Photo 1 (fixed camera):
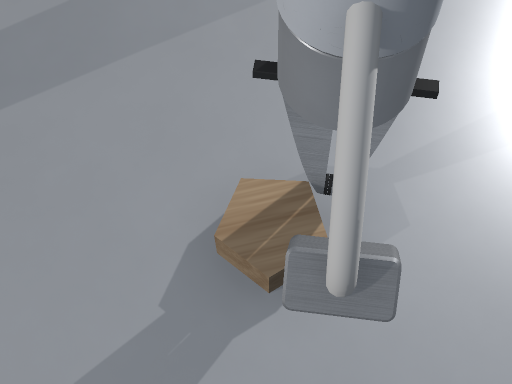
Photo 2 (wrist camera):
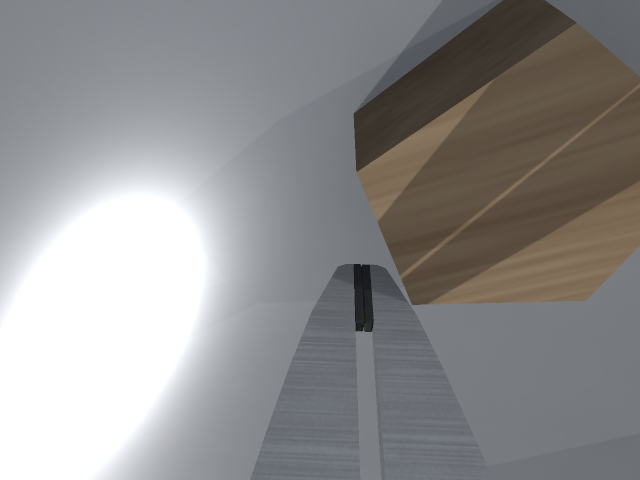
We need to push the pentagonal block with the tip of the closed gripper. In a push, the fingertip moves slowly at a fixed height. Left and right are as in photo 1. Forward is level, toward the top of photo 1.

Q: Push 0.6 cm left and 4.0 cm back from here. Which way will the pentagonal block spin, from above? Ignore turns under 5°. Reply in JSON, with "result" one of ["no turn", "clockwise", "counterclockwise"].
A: {"result": "clockwise"}
